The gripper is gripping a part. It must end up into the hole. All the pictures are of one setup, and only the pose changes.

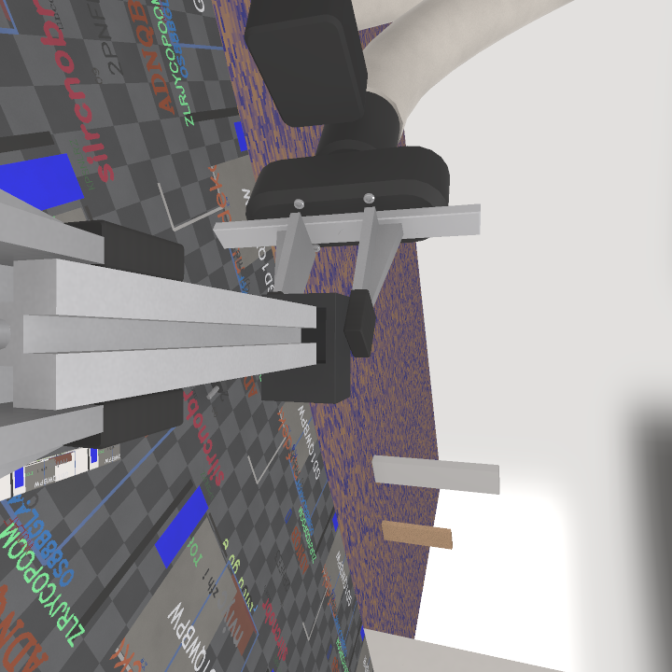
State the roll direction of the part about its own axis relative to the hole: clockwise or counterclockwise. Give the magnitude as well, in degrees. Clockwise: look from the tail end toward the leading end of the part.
0.0°
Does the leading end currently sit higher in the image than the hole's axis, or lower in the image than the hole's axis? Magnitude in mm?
0.0 mm
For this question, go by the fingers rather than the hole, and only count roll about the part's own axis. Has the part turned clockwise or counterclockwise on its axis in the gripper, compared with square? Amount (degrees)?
0.0°
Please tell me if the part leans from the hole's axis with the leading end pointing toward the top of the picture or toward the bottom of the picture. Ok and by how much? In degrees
0.0°
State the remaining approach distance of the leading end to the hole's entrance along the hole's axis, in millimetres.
10.0 mm

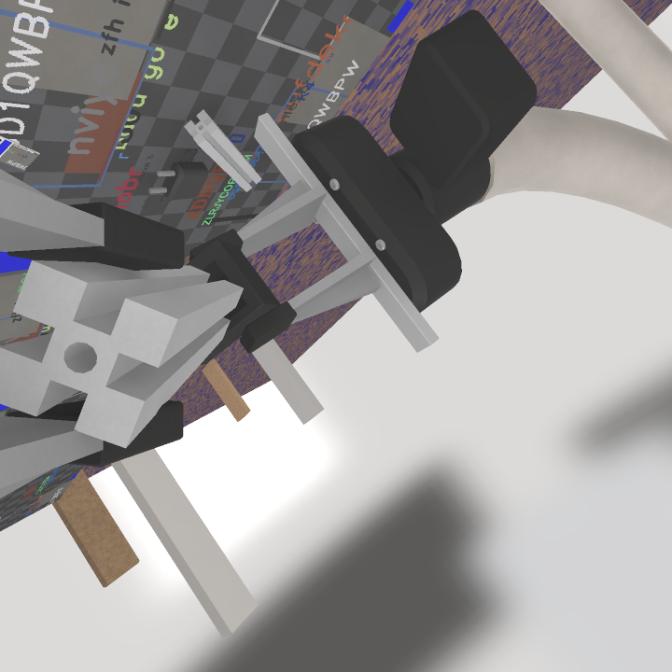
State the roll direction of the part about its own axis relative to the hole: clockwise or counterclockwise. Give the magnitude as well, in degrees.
counterclockwise, 29.1°
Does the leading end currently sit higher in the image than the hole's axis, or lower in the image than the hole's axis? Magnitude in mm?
lower, 1.4 mm
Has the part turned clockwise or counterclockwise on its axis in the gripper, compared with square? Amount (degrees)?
clockwise, 22.5°
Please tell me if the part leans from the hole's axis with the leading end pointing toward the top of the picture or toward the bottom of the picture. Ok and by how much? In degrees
up, 4.4°
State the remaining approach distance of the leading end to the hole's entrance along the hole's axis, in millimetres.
4.9 mm
